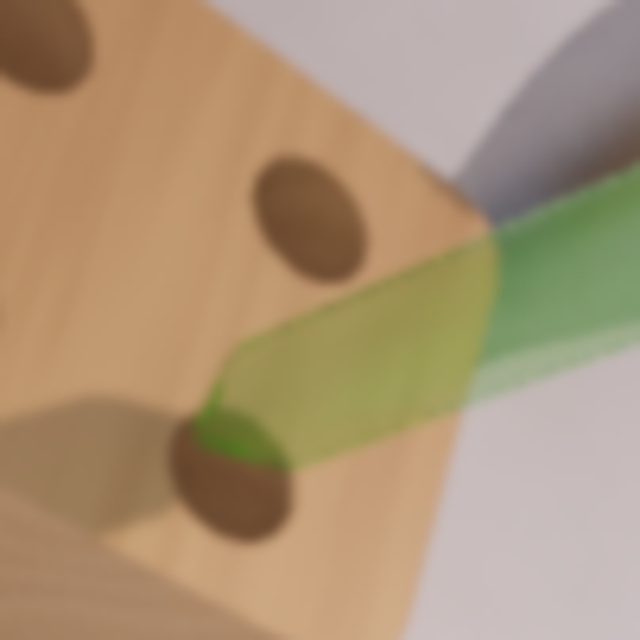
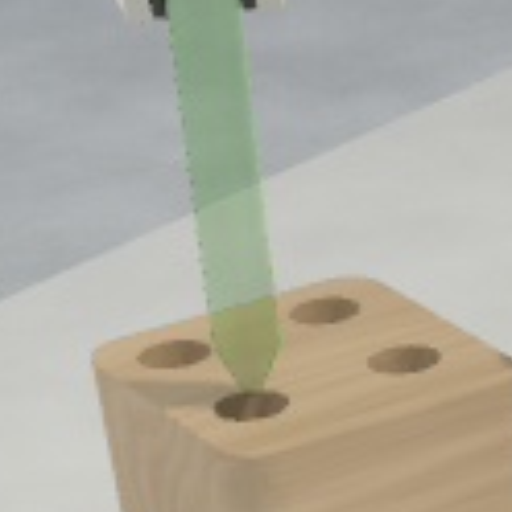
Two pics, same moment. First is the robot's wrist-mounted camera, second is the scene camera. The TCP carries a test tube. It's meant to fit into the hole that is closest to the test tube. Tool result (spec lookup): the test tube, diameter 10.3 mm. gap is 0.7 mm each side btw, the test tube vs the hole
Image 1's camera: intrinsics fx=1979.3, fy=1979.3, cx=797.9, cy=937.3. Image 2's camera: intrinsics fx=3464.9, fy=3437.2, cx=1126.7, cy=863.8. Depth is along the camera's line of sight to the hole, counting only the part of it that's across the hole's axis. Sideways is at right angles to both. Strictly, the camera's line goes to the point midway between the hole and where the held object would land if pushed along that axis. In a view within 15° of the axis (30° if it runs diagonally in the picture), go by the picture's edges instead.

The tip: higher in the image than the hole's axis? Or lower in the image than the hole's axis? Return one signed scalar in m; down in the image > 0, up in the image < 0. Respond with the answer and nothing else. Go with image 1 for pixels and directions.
-0.004
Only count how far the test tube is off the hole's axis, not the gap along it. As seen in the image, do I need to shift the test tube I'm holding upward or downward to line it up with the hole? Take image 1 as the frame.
downward
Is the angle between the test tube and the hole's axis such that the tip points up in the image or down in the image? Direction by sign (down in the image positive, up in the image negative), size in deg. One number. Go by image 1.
-7
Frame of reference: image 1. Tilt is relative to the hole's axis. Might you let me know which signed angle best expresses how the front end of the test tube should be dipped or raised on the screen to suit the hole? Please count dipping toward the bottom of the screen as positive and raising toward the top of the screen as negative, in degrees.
+7°
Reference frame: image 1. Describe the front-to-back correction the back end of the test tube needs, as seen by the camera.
Leaning toward the camera
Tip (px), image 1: [205, 431]
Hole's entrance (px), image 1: [233, 475]
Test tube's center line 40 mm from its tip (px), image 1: [554, 291]
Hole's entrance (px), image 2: [251, 405]
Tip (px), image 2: [253, 393]
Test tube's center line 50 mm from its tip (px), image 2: [214, 99]
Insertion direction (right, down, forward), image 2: [0.02, 0.85, 0.53]
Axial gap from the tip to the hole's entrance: 0.000 m
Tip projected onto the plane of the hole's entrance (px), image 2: [253, 395]
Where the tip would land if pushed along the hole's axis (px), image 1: [203, 433]
